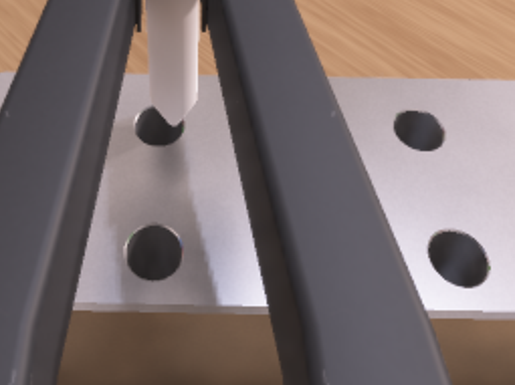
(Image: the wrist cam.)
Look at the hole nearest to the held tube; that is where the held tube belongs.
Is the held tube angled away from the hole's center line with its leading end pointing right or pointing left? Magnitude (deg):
Right, 1 degree
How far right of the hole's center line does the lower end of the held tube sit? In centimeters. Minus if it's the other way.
0.36
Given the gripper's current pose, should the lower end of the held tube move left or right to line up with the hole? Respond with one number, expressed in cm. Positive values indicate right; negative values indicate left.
-0.36
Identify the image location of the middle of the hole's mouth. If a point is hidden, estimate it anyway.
(159, 124)
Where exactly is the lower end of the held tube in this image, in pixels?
(174, 121)
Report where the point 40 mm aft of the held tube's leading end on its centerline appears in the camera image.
(172, 3)
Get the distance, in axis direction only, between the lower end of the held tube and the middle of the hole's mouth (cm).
0.21 cm
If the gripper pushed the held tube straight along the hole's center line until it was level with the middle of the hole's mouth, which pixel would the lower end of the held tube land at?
(173, 126)
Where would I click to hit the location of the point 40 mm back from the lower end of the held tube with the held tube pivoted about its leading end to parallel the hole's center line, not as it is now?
(174, 4)
